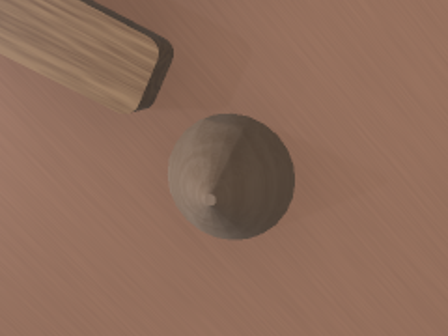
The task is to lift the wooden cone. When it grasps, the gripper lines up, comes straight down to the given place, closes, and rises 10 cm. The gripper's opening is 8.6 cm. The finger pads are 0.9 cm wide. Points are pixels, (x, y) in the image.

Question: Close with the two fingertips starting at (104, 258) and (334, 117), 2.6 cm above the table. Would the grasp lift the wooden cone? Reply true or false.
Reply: true
